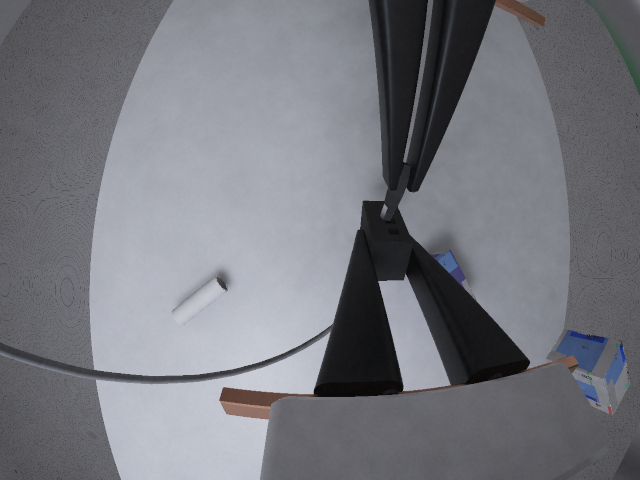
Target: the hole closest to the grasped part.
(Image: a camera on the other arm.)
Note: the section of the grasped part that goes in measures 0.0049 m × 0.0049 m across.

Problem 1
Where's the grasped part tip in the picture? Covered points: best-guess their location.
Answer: (385, 218)
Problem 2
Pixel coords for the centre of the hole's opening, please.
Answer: (390, 220)
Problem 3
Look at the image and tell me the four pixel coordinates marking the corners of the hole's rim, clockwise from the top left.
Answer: (384, 218), (393, 218), (395, 223), (386, 223)
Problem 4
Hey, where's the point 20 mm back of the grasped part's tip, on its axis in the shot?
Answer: (397, 186)
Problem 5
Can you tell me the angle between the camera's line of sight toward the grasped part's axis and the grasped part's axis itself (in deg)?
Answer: 68
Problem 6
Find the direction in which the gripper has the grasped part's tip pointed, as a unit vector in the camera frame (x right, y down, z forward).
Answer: [-0.24, 0.83, 0.51]
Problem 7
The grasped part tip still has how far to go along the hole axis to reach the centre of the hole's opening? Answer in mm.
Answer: 1.2 mm
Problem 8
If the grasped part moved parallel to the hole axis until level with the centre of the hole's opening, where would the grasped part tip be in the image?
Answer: (384, 220)
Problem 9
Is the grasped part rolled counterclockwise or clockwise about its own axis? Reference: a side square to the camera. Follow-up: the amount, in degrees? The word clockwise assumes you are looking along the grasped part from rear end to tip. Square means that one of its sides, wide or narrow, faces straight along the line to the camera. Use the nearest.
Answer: Can't tell exactly from this view: probably between 25° counterclockwise and 77° counterclockwise. I'd look again from closer, or from another side.
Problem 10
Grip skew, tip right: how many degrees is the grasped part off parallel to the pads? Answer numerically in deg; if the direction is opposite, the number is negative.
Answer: -10
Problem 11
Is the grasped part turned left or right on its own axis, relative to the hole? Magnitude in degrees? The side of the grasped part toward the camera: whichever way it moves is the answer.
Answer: Unclear from this view: probably between 6° left and 46° right. A closer look or another angle would help.
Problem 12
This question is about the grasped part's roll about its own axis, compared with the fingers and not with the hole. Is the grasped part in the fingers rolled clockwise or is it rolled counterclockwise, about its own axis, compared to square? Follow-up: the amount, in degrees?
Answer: Hard to tell from this view: probably between 6° clockwise and 46° counterclockwise. A closer look or another angle would help.
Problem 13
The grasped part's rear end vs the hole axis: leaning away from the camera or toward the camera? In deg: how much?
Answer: 8° away
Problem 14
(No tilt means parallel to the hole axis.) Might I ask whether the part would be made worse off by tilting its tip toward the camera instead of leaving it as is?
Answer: Yes
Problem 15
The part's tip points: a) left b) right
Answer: a
